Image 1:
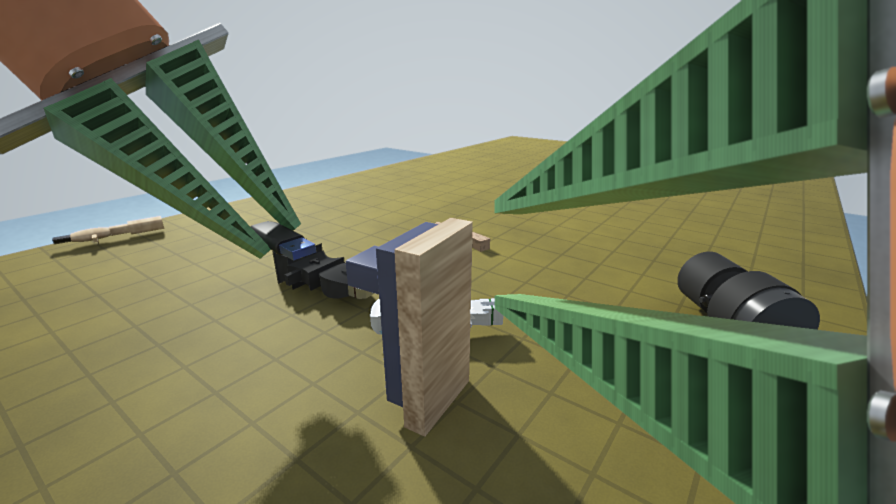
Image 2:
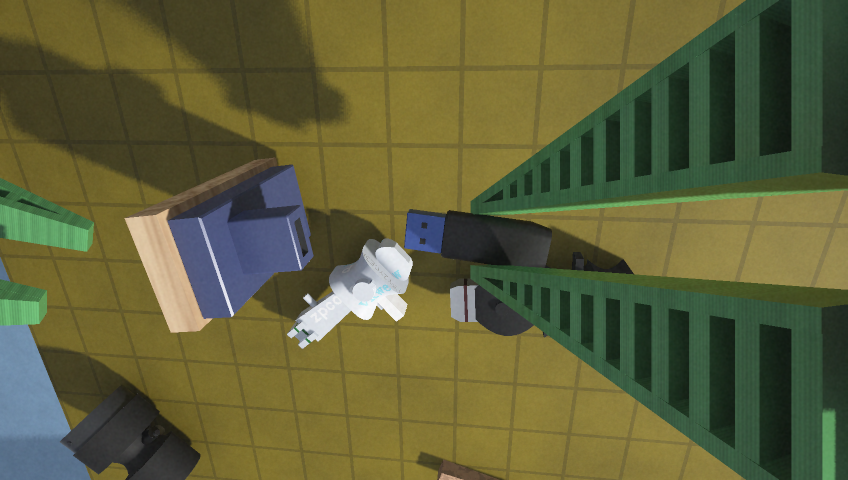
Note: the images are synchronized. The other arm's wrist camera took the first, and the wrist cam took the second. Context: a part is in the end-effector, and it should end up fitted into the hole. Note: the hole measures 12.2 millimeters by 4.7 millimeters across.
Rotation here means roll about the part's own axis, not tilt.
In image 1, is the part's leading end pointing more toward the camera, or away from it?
Toward
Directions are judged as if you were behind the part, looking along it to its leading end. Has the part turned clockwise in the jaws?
No
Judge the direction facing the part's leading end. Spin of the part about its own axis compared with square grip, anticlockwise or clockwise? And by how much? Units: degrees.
Clockwise, 21°
